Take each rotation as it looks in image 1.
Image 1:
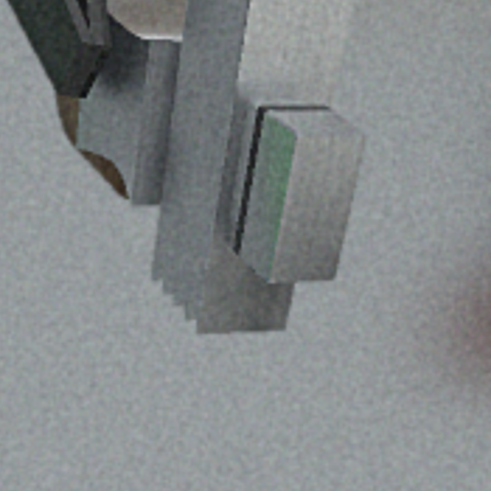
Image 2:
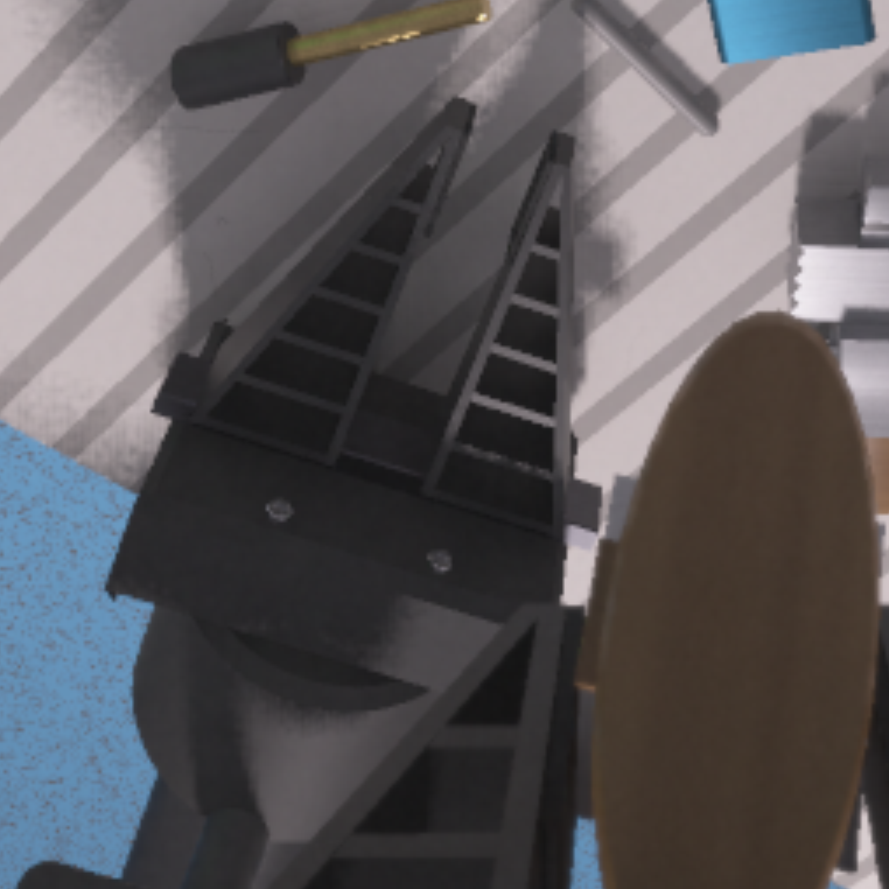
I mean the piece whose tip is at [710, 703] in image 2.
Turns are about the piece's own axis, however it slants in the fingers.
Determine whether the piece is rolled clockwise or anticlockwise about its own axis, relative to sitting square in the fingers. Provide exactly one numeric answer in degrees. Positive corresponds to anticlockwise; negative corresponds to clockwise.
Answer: 9
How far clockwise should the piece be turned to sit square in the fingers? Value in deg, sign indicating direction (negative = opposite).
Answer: 9
